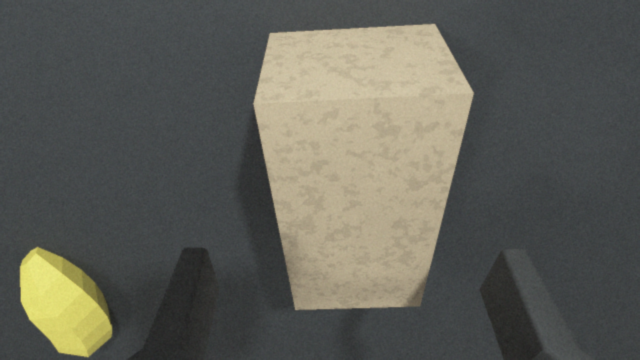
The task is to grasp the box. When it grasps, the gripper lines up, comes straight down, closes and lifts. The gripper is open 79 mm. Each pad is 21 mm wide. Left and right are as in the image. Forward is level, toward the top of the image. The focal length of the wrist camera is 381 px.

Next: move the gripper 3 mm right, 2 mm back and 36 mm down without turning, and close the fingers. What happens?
It's held firmly, and lifts cleanly.
